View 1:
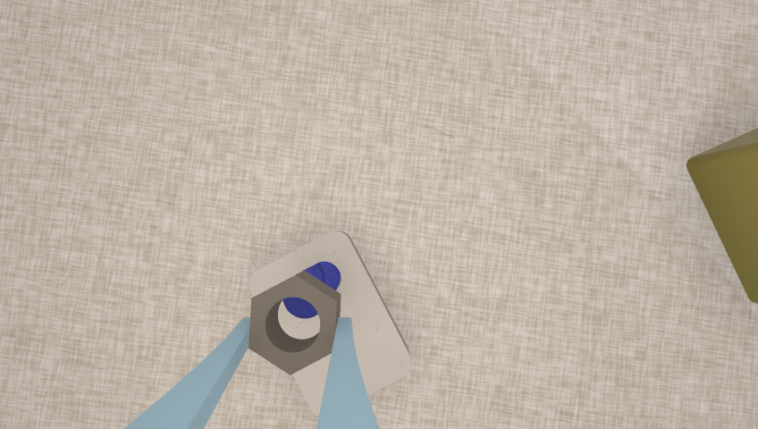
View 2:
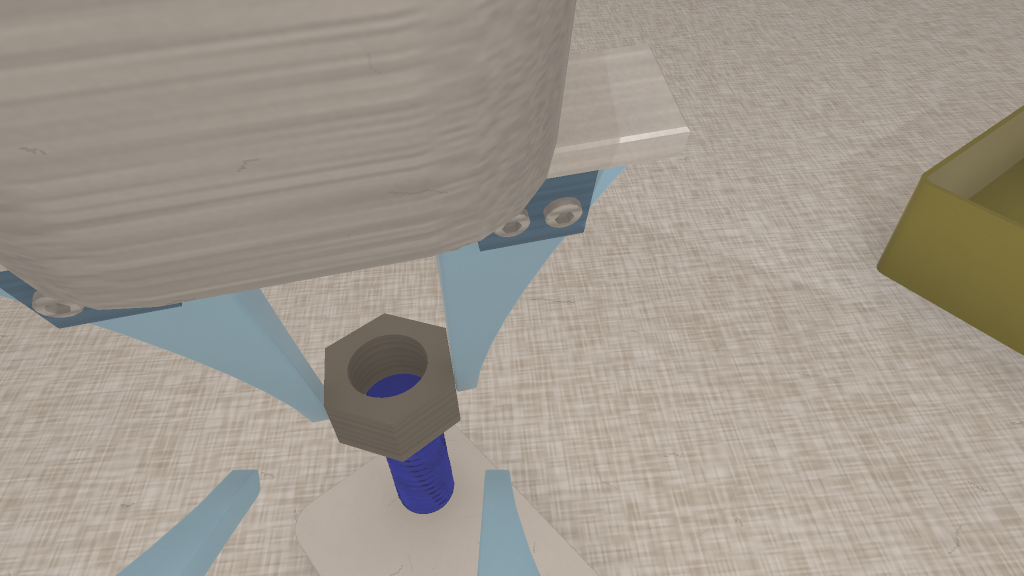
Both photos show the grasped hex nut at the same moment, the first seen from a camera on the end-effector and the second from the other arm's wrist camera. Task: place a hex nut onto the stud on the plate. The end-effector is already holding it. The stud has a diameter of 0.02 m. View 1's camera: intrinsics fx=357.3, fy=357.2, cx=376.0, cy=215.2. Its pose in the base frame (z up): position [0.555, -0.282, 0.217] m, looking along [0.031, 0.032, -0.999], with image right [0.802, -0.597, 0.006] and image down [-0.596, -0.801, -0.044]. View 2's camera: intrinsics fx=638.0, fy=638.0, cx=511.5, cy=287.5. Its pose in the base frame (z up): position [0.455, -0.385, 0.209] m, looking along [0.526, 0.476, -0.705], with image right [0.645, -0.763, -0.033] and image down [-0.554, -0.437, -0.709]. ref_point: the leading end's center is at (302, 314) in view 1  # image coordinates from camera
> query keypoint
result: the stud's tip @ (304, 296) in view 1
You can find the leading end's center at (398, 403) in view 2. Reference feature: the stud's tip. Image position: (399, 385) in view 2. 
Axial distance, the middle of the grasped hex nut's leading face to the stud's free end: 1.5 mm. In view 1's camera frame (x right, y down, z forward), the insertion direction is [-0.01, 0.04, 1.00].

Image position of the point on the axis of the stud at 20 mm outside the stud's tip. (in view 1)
(294, 305)

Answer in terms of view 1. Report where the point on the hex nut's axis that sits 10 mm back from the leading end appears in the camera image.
(296, 320)

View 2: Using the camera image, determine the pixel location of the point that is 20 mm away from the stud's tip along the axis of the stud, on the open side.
(387, 339)

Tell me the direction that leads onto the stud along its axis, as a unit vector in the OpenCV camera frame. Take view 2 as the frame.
[0.03, 0.71, 0.70]

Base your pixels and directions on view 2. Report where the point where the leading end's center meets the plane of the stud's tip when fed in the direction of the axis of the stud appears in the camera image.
(399, 406)

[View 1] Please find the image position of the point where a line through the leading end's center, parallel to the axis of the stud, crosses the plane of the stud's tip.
(302, 313)

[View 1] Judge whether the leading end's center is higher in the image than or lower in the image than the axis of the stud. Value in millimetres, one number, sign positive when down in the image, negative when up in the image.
7
